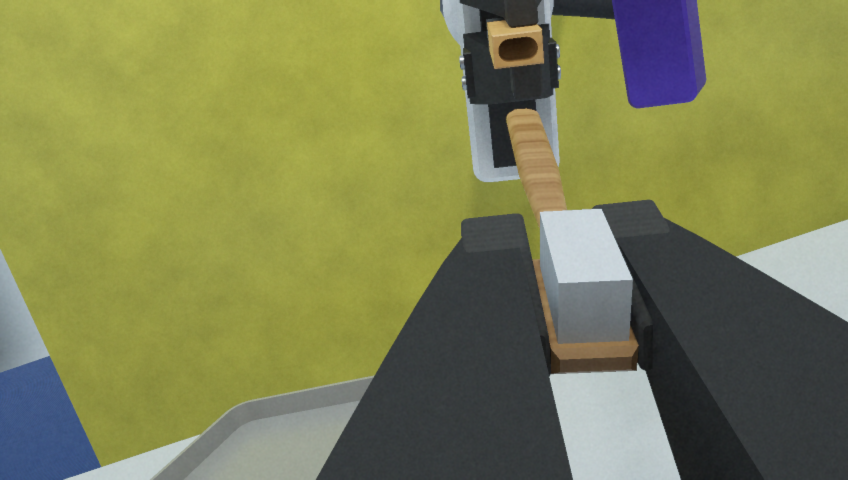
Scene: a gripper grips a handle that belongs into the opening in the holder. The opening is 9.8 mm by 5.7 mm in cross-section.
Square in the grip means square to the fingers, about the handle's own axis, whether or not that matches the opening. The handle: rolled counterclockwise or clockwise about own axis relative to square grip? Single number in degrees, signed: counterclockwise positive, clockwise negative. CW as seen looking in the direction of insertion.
-3
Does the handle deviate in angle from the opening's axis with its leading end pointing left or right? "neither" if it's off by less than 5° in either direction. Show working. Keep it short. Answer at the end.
Leading end at [521, 113]
50 mm back along its center line: [544, 191]
If it were straight, that would be at [540, 166]
The difference has a component of 5.3 px right
At about 5.25 px/mm, that's 5.3 / 5.25 = 1.0 mm
Its rear end leans asin(1.0 / 50) = 1° that way, so its leading end points left
=> neither
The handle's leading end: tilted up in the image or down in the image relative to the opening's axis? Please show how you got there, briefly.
Leading end at [521, 113]
50 mm back along its center line: [544, 191]
If it were straight, that would be at [540, 166]
The difference has a component of 25.2 px down in the image
At about 5.04 px/mm, that's 25.2 / 5.04 = 5.0 mm
Its rear end leans asin(5.0 / 50) = 6° that way, so its leading end points up in the image
=> up
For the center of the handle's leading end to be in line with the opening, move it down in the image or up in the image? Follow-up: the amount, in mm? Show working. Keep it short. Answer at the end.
Leading end at [521, 113], opening at [518, 49]
Gap along the axis ≈ 2.5 mm
Pushed straight in, it lands at [520, 111]
Its miss has a component of 62.3 px down in the image
Scale that way ≈ 4.02 px/mm
Offset = 62.3 / 4.02 = 15.5 mm
=> up, 15.5 mm
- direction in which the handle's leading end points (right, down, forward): [0.02, -0.45, 0.89]
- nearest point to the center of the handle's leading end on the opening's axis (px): [518, 50]
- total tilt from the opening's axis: 6°
